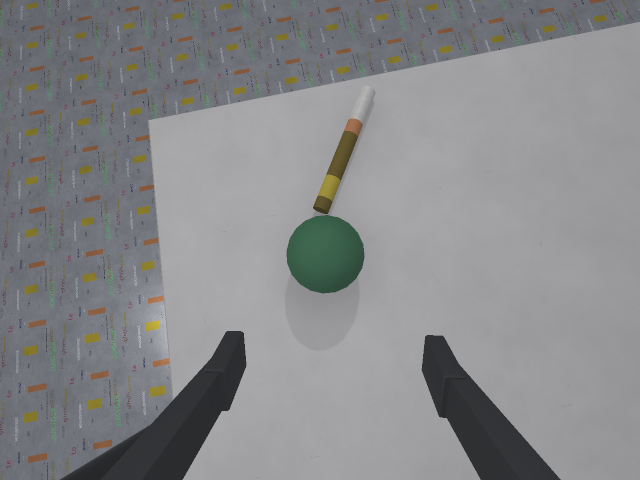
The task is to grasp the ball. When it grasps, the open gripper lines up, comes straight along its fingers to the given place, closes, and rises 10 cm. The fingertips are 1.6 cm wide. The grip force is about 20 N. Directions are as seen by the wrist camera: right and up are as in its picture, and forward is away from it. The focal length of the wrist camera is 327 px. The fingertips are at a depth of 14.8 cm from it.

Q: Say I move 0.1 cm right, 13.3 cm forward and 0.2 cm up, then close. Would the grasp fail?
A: Yes
